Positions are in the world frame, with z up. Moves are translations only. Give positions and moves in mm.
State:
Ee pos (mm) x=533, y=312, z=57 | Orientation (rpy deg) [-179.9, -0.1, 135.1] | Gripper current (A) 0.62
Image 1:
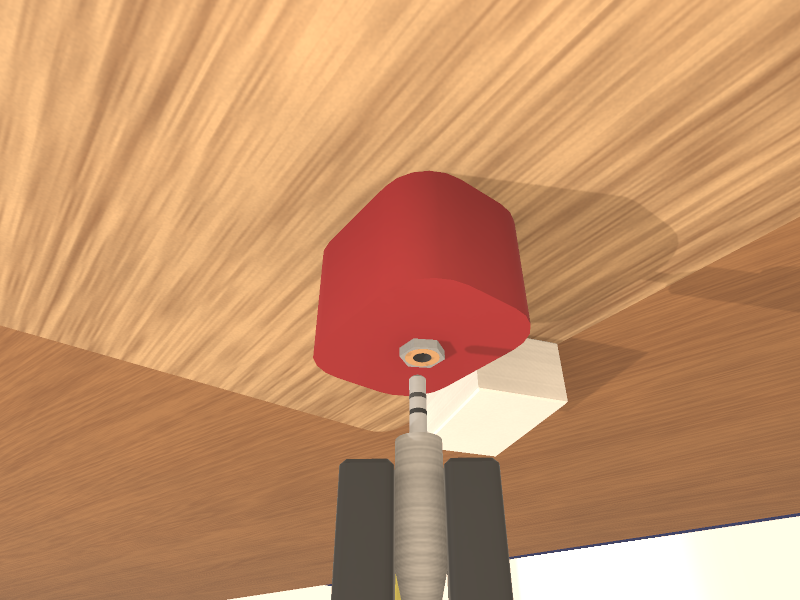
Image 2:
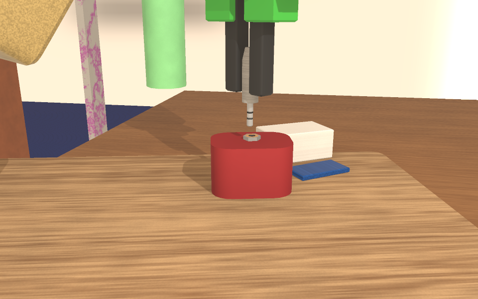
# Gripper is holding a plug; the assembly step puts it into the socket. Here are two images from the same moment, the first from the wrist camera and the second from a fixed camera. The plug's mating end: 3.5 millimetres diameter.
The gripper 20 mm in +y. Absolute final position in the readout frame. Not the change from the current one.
x=533, y=332, z=57
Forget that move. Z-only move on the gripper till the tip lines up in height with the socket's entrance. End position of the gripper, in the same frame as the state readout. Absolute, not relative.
x=533, y=312, z=51
